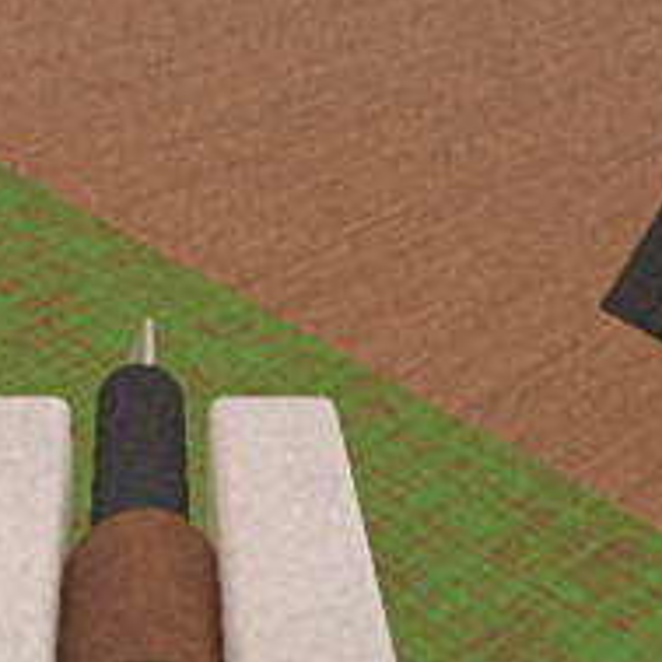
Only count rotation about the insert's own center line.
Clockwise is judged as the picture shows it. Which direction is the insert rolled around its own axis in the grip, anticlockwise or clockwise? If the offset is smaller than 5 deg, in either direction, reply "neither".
Clockwise
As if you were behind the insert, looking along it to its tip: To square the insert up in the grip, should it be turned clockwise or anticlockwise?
Anticlockwise
